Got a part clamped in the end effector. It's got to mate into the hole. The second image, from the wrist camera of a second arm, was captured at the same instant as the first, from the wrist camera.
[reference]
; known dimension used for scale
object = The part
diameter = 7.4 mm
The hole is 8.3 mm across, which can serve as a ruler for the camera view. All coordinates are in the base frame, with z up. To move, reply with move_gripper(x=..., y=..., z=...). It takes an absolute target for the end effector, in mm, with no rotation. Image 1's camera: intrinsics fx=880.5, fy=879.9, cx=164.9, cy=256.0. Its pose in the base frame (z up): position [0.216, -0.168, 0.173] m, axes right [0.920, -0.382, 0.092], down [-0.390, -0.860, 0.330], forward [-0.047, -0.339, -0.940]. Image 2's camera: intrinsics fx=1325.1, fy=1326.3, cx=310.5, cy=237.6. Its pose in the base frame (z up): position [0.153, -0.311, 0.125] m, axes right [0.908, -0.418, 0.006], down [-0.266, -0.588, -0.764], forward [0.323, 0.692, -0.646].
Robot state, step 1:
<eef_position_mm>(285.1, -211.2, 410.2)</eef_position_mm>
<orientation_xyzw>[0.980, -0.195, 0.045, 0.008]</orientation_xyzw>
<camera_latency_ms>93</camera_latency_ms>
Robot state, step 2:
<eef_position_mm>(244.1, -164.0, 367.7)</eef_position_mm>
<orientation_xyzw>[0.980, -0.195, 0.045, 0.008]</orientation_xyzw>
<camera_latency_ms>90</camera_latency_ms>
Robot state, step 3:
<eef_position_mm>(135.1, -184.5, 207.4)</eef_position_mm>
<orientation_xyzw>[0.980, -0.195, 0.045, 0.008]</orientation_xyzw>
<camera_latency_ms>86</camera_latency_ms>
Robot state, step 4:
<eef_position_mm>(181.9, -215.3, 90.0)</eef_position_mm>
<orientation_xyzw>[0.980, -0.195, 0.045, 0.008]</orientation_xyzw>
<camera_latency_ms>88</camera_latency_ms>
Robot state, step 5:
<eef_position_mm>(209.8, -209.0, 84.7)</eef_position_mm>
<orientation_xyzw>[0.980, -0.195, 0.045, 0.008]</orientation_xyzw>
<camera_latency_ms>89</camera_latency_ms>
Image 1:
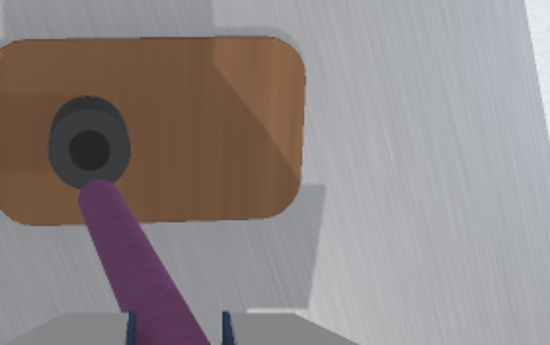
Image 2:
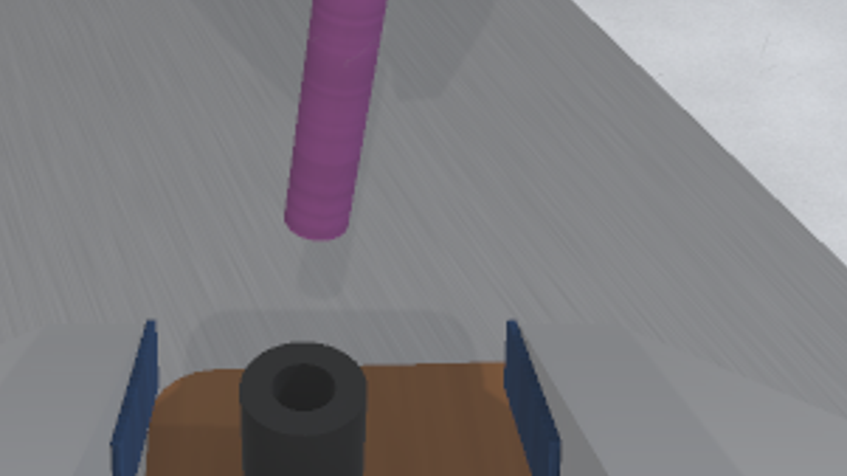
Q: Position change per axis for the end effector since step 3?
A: (74.7, -24.5, -122.7)
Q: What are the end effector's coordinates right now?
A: (209.8, -209.0, 84.7)
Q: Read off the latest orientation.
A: [0.980, -0.195, 0.045, 0.008]
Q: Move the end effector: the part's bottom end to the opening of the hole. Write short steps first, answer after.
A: Now at (209.8, -209.0, 84.7)
Move by (-0.4, 2.5, -29.5)
x: 209.8 - 0.4 = 209.4
y: -209.0 + 2.5 = -206.5
z: 84.7 - 29.5 = 55.2
Answer: move_gripper(x=209.4, y=-206.5, z=55.2)
